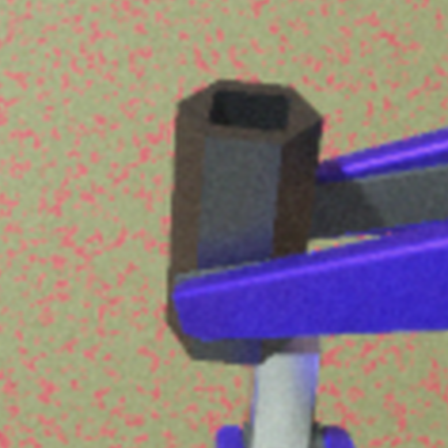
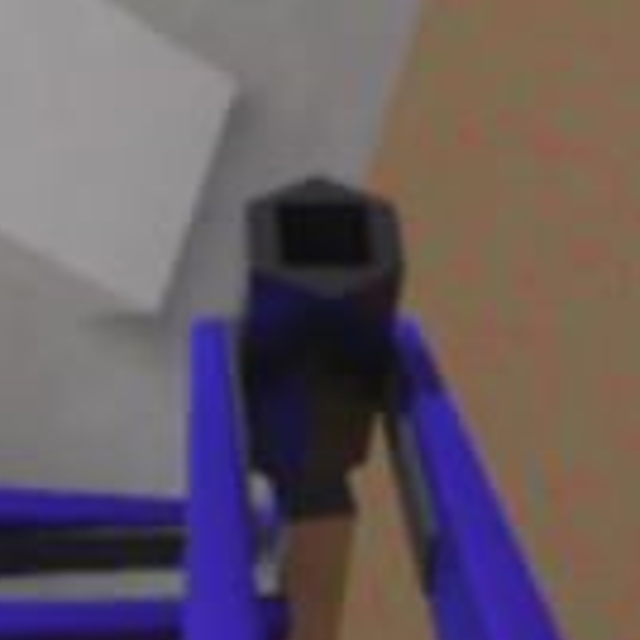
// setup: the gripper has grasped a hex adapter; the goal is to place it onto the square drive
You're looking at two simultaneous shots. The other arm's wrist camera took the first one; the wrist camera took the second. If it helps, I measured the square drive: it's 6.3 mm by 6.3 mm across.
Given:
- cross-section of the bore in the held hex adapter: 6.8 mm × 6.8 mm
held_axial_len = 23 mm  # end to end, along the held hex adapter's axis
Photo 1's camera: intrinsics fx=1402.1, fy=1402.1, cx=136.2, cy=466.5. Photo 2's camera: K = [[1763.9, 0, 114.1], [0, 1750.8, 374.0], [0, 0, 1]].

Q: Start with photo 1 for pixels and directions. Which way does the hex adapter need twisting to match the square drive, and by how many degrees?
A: Counterclockwise, 9°
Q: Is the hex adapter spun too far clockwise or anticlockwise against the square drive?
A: clockwise
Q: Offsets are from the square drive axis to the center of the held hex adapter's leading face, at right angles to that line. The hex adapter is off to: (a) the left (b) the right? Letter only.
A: a
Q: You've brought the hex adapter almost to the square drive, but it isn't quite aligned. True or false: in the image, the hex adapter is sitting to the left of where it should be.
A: True
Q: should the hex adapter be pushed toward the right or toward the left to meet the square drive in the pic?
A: toward the right
